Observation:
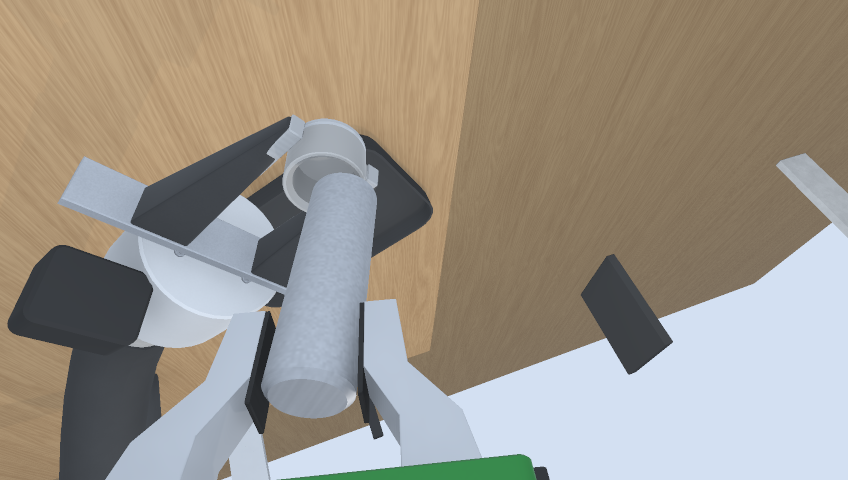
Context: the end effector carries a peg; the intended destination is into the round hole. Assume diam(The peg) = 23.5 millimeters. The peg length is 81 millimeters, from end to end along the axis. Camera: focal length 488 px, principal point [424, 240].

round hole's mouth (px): [324, 186]
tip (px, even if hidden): [345, 195]
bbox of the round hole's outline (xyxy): [291, 160, 357, 210]
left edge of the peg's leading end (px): [318, 192]
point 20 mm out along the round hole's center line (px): [321, 223]
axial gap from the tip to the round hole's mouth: 5.0 mm
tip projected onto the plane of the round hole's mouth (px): [345, 187]
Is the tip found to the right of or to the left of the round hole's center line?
right
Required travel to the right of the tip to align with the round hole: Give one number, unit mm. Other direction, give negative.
-7.5
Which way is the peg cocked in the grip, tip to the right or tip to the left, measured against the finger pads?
right
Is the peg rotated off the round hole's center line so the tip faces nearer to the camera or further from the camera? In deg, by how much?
further, 1 deg
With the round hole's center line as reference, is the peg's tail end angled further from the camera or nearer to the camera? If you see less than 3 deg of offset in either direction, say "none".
none
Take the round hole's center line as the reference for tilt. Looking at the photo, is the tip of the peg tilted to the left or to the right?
To the right.
